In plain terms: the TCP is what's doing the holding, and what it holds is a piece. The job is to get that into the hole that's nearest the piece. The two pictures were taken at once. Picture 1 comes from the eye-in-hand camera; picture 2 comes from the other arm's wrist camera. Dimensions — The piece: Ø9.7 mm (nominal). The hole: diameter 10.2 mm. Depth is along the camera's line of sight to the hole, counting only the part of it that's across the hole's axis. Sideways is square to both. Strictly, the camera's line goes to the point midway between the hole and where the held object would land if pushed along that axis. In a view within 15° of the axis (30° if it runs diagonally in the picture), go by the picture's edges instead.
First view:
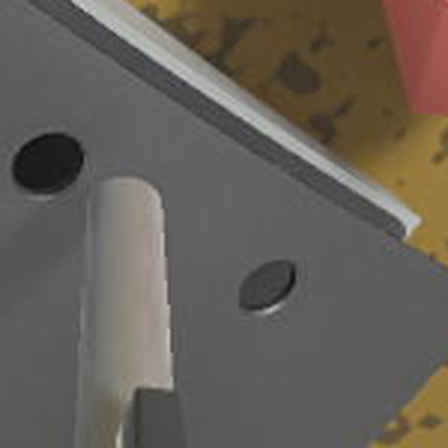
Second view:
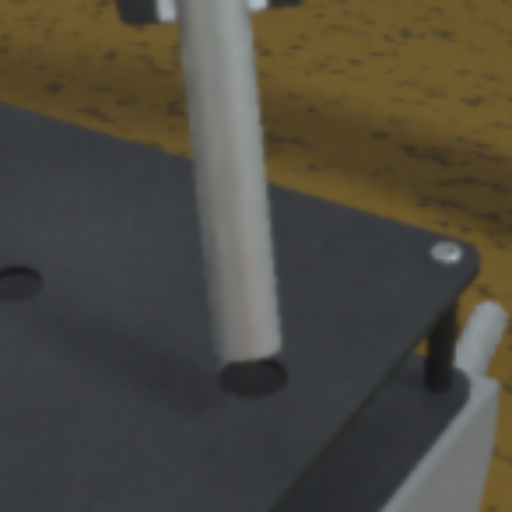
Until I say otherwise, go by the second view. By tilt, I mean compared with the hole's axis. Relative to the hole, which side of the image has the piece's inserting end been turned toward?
Right
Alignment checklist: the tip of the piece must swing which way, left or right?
left
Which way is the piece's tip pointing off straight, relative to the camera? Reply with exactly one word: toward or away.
toward
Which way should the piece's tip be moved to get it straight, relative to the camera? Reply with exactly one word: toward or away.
away
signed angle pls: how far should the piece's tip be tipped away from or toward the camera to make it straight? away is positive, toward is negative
+21.3°
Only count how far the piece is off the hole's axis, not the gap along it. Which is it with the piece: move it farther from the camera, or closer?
Move it farther from the camera, 6.6 mm.
